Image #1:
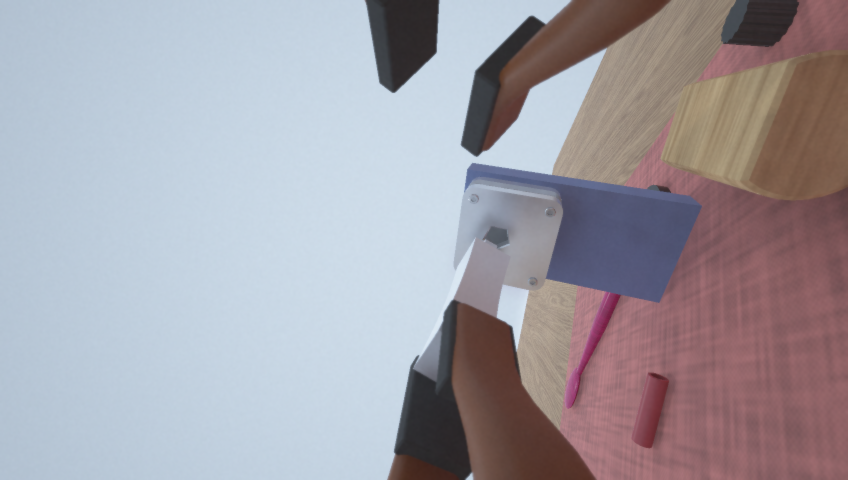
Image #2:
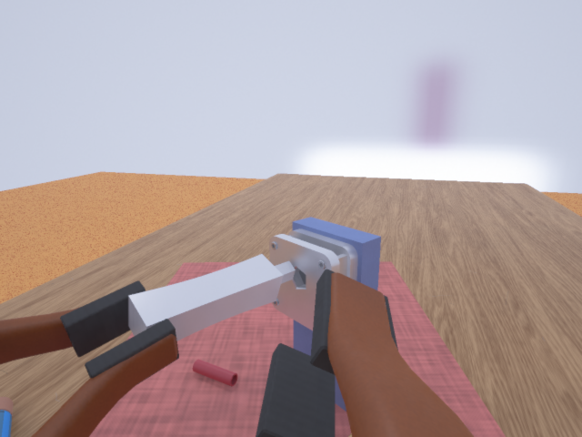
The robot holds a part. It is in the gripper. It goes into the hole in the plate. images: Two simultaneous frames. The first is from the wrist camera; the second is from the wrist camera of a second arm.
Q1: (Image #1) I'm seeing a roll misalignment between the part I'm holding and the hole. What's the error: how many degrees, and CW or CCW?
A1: 20° CW
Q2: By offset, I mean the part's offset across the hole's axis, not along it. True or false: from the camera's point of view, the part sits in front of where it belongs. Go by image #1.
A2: False
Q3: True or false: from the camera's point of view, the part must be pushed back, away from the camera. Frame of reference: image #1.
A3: False
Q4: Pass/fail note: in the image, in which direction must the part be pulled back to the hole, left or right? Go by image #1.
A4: Right
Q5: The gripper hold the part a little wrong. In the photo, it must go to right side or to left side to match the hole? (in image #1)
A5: Right side
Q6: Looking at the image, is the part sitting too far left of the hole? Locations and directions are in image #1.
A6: Yes
